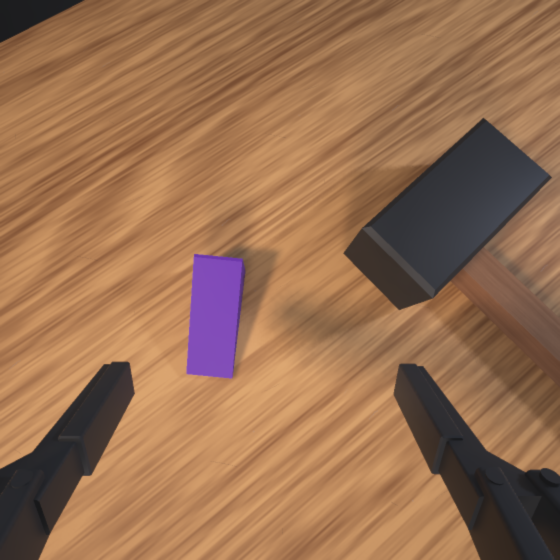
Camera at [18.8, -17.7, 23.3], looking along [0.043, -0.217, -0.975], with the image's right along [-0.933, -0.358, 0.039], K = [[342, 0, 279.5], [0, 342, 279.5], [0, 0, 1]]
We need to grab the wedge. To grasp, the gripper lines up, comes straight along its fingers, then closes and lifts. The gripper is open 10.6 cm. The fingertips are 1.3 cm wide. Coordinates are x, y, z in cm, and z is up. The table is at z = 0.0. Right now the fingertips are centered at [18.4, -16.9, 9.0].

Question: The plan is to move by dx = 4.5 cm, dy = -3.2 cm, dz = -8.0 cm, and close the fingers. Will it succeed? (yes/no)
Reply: yes

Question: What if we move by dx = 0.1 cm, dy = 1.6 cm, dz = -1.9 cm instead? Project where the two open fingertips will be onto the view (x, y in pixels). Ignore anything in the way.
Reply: [131, 408] and [368, 409]

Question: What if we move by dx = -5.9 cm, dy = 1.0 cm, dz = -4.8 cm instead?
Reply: [263, 431] and [462, 431]

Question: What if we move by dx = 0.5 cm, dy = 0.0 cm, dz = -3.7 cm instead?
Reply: [150, 369] and [359, 370]

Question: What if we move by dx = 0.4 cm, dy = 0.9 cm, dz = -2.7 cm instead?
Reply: [138, 389] and [361, 390]

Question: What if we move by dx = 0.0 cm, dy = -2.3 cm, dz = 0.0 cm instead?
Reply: [157, 324] and [410, 327]

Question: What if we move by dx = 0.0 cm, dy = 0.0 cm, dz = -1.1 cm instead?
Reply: [143, 376] and [386, 377]

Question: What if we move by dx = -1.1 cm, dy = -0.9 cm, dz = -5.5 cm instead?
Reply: [195, 363] and [382, 365]

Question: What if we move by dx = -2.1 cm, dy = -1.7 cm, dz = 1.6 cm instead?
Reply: [189, 356] and [477, 359]
